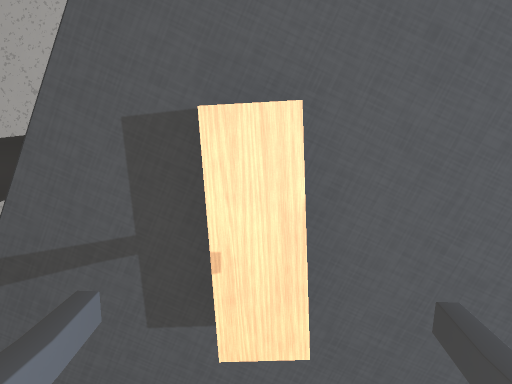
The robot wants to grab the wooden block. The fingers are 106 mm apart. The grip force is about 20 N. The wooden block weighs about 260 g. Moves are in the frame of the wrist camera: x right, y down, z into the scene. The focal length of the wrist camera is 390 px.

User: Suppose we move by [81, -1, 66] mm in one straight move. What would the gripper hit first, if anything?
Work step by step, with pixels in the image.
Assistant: Path of the gripper's tip: [265, 312] to [428, 268]
Height above the table: 141 mm to 73 mm
Nothing is in the way.
Answer: Nothing
